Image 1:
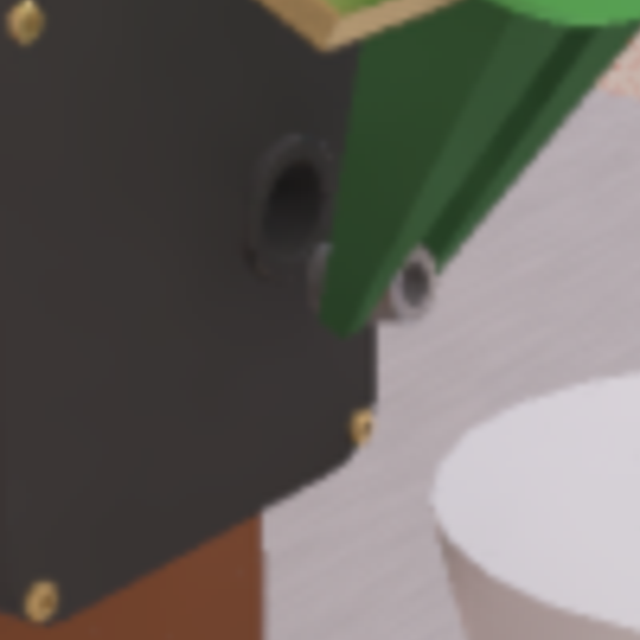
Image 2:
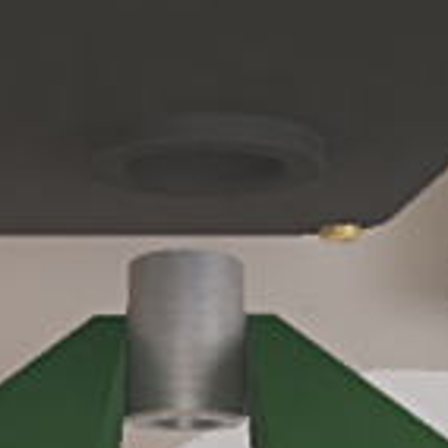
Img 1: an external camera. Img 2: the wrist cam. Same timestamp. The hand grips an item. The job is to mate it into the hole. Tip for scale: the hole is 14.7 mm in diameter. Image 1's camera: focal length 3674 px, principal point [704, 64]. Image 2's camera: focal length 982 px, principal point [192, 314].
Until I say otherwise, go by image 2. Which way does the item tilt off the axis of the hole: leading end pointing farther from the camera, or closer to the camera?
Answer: farther

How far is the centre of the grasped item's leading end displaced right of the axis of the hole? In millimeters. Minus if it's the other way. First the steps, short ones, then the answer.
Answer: Leading end at [186, 267], hole at [203, 172]
Gap along the axis ≈ 7.4 mm
Pushed straight in, it lands at [186, 193]
Its miss has a component of 17.6 px left
Scale that way ≈ 10.49 px/mm
Offset = 17.6 / 10.49 = 1.7 mm
Answer: -1.7

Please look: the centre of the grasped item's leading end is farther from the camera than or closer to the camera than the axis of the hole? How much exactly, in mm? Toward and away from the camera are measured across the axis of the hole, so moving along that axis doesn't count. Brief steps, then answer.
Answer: Image 2: leading end at [186, 267], hole at [203, 172]
Image 1: leading end at [330, 280], hole at [296, 211]
Let g be the gap along the axis, d the offset away from image 2's camera, and s the offset to the right in image 2
s ≈ -1.7 mm
In image 2 it looks 9.2 mm out along the axis: 0.97 g + 0.23 d = 9.2
In image 1 it looks 8.9 mm across the axis (down is positive): 0.92 d - 0.4 s = 8.9
Solving: g = 7.4 mm, d = 8.9 mm
Answer: farther, 8.9 mm
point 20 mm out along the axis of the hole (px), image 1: [407, 236]
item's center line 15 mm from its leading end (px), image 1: [412, 283]
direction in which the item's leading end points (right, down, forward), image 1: [-0.85, 0.00, 0.53]
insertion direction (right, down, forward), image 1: [-0.86, -0.16, 0.48]
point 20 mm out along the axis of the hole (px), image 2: [204, 395]
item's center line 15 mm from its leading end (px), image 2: [185, 418]
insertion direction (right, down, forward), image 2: [0.00, -1.00, 0.09]
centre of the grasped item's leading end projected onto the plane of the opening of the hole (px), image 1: [290, 271]
